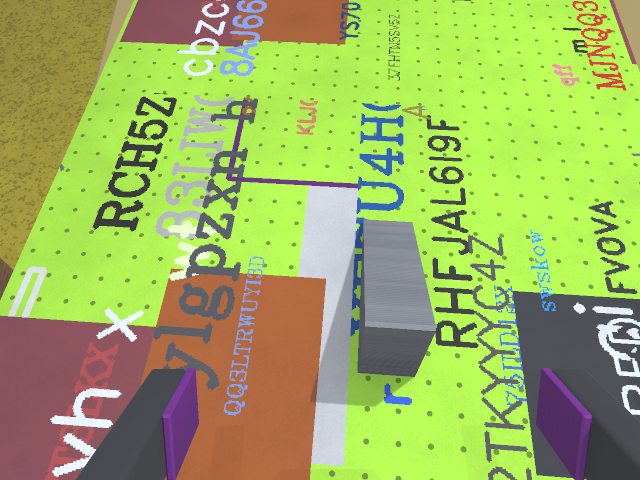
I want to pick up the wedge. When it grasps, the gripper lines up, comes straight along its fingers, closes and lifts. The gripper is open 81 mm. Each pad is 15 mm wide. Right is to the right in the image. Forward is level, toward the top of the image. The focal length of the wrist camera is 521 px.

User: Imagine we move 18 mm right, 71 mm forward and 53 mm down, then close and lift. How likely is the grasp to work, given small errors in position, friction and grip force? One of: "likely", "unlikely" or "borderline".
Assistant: borderline
